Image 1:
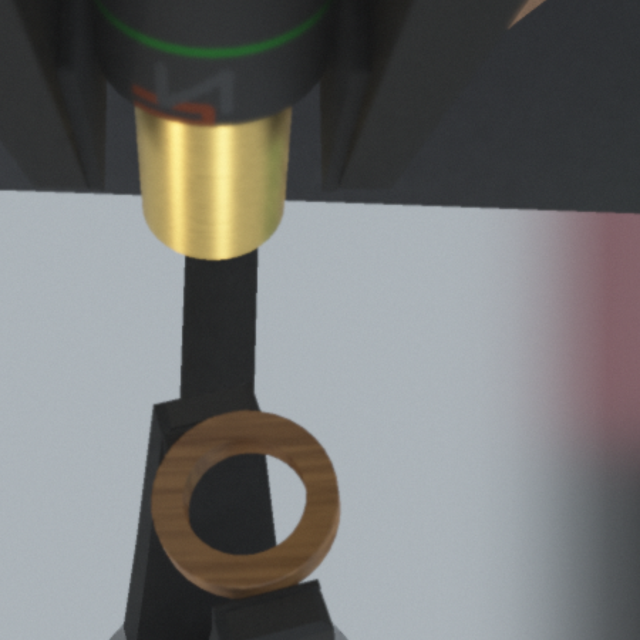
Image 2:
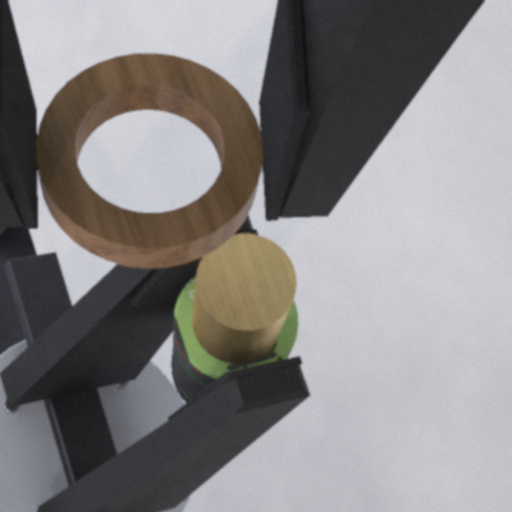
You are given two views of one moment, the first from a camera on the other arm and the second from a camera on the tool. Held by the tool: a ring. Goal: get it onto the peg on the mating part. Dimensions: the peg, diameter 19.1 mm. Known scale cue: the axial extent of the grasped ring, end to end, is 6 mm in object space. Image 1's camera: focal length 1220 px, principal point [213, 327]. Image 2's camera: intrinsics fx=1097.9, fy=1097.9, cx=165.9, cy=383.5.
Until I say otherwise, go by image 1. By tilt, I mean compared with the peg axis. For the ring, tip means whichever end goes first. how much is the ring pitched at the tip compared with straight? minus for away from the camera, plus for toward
+4.6°
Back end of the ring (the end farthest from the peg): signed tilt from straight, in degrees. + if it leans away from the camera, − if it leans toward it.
4.6°
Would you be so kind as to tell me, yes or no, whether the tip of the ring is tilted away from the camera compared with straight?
No
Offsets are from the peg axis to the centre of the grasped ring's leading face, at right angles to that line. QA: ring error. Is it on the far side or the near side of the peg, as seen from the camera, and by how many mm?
Near side, 17.0 mm
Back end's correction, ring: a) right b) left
b
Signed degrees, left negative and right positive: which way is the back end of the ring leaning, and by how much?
+8.0°
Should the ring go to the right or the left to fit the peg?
It should go to the left.
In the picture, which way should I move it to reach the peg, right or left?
left
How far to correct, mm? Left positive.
5.4 mm
